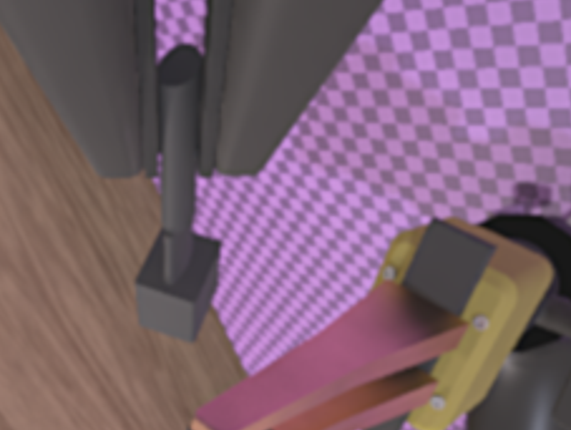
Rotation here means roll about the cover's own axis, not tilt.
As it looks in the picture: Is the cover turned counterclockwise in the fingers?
no
